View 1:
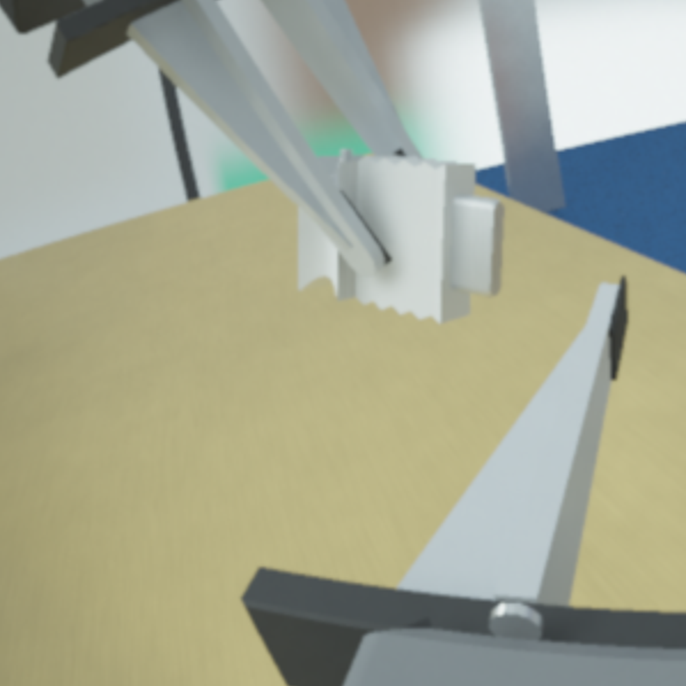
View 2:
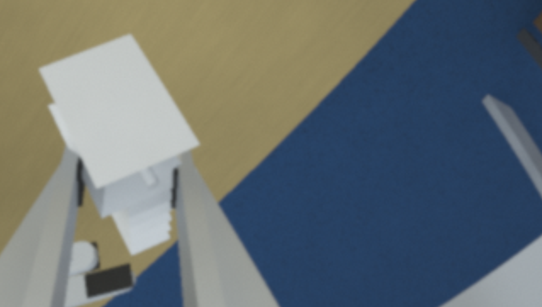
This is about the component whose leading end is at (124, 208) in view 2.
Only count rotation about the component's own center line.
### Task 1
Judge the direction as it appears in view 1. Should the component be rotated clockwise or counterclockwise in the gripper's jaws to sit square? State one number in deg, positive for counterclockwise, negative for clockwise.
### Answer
25
